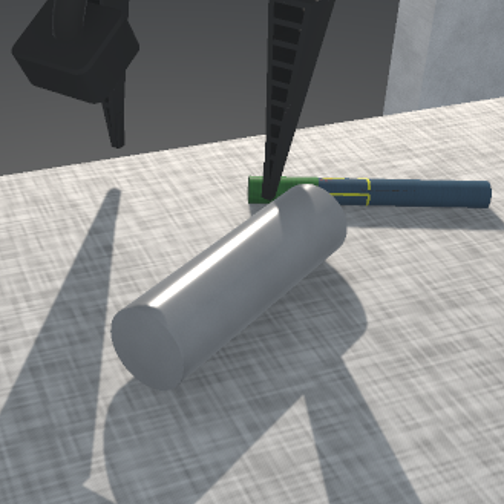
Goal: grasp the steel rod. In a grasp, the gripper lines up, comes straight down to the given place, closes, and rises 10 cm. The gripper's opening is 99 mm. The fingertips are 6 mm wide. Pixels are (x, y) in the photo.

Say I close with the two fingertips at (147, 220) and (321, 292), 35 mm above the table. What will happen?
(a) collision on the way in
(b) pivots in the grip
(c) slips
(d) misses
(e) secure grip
c
